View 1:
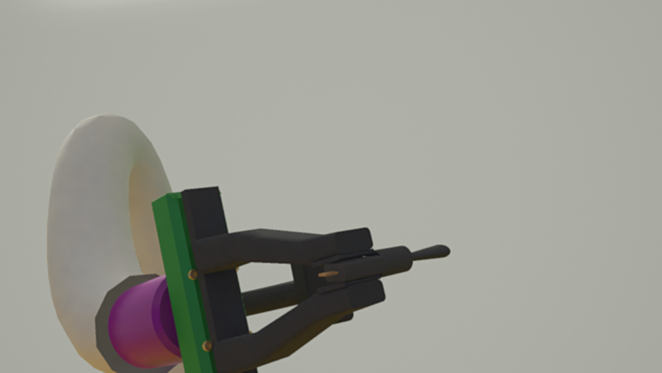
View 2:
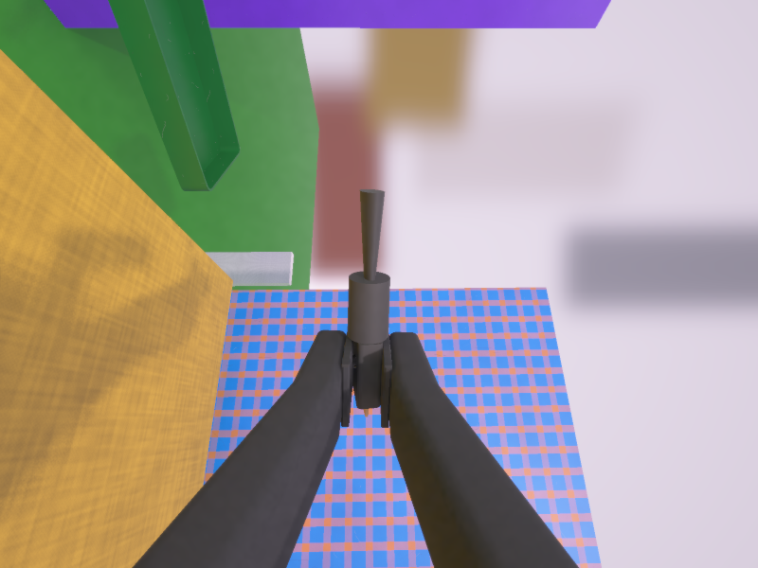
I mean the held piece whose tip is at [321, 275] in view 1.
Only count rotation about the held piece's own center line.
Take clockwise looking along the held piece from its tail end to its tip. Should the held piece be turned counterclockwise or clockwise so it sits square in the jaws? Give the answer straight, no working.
clockwise
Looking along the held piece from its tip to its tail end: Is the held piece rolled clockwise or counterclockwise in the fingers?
clockwise
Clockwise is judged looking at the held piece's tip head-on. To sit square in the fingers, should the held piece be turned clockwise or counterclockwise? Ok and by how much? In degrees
counterclockwise, 9 degrees
